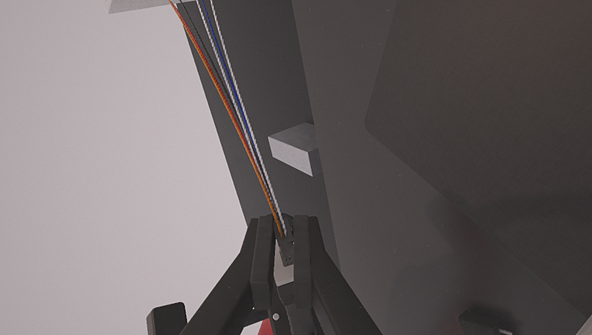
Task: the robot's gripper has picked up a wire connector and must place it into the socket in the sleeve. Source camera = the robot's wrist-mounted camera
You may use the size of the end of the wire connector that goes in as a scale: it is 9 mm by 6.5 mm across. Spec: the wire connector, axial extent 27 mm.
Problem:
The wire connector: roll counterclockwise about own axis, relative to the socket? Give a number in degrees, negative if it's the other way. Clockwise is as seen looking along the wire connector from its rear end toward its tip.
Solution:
0.0
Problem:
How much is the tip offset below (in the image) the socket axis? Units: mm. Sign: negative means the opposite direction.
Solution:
-2
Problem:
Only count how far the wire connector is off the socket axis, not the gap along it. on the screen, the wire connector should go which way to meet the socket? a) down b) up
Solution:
a
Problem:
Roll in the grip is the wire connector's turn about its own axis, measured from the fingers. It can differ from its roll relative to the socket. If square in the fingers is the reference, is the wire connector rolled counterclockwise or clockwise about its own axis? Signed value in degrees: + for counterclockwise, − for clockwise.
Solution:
16.3
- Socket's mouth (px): (287, 256)
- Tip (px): (285, 247)
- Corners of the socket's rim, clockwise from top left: (278, 250), (291, 246), (296, 263), (283, 267)
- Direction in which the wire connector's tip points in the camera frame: [0.02, 0.47, 0.88]
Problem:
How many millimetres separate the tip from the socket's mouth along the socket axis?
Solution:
Hard to tell when looking along the axis: probably 4 to 23 mm. A side view would settle it.
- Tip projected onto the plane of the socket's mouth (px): (286, 252)
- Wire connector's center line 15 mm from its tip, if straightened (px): (284, 239)
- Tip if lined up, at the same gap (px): (286, 252)
